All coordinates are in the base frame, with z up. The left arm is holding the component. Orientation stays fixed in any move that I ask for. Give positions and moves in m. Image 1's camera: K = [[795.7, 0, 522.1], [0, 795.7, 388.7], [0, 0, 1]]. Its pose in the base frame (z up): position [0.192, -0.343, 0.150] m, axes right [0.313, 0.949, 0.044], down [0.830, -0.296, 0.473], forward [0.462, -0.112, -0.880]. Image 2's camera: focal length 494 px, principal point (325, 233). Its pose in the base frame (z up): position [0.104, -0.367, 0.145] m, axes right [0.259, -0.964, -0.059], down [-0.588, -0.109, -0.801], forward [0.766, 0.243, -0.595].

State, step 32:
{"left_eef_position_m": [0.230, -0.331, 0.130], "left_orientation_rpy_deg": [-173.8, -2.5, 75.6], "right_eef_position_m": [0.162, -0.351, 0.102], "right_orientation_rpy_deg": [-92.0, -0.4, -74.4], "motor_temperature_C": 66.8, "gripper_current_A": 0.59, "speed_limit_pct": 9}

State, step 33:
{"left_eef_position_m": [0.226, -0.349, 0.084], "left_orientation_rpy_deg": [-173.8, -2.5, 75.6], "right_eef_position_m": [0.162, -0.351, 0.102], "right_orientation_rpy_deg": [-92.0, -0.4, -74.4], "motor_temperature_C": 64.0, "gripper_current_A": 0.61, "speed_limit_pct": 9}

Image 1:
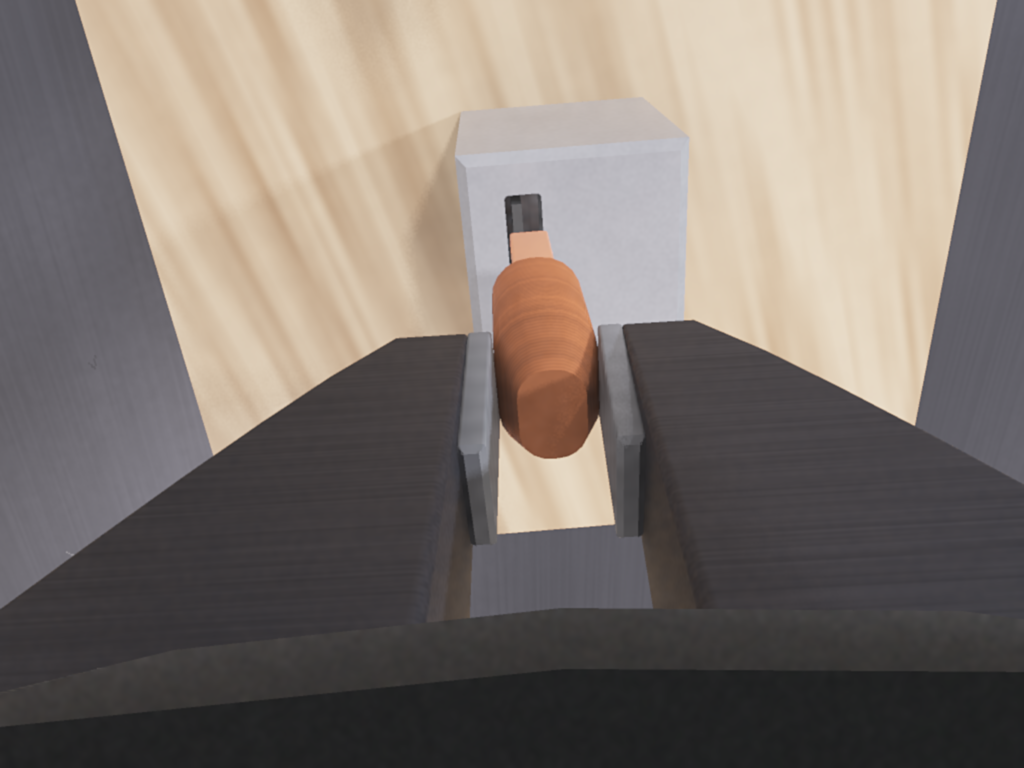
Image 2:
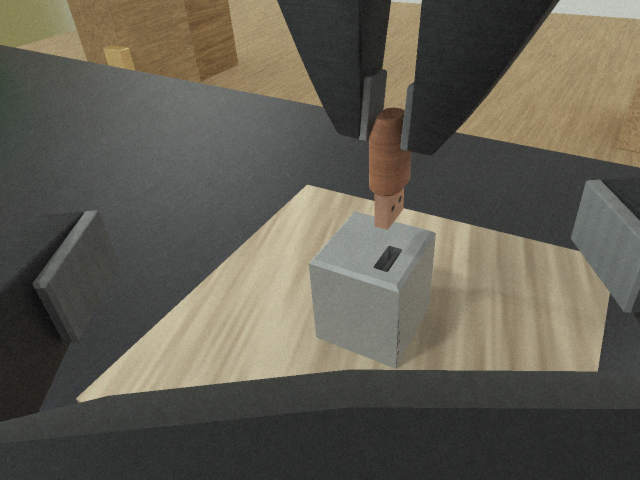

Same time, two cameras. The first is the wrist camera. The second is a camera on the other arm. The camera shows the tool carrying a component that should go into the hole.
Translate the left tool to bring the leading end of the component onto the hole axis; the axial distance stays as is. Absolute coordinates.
[0.226, -0.349, 0.084]
